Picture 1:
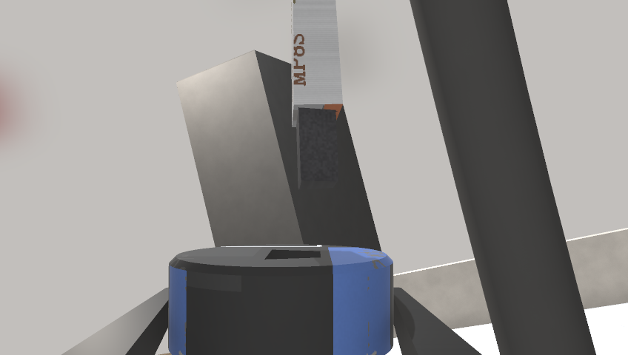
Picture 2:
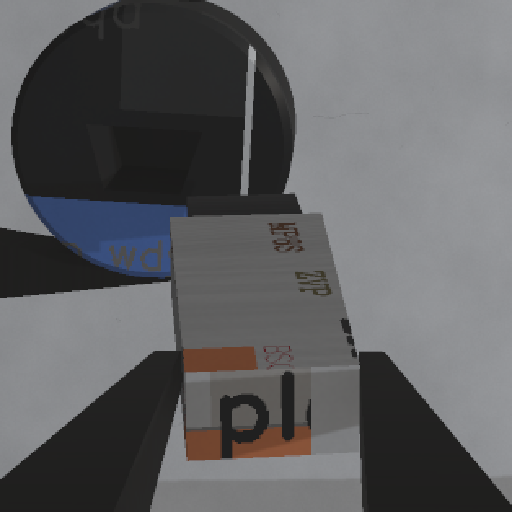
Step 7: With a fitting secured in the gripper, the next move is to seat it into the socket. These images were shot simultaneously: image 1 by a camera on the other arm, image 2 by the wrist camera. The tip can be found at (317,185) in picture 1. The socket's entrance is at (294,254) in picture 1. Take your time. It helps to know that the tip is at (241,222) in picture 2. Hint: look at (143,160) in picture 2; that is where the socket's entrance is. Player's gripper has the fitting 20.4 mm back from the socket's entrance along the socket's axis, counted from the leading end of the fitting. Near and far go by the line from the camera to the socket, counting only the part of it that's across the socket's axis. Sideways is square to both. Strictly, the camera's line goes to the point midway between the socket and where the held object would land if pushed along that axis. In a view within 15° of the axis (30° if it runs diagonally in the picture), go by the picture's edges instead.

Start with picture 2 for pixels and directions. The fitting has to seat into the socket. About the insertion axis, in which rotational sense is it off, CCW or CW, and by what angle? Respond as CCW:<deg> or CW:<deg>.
CCW:4
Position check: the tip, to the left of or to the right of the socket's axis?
Right
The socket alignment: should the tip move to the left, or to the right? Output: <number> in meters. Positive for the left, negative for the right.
+0.0251
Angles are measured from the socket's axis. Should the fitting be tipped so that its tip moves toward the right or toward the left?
Its tip should move toward the right.
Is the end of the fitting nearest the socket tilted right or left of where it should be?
left
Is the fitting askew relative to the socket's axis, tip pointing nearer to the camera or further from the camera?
Further
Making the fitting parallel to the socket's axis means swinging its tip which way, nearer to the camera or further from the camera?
Nearer
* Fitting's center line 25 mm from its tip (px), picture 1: (315,112)
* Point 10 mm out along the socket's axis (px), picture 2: (135,170)
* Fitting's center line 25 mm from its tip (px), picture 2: (246,256)
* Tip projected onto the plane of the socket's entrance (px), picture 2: (248,197)
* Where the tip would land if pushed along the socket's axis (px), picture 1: (317,246)
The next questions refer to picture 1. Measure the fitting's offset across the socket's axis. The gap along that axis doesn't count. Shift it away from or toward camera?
Toward
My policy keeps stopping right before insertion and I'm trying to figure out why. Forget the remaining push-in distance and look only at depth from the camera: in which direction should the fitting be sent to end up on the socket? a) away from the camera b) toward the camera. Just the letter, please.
b
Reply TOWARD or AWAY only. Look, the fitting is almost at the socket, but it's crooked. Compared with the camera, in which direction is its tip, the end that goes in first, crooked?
TOWARD
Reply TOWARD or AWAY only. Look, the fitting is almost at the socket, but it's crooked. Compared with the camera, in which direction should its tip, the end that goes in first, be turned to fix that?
AWAY
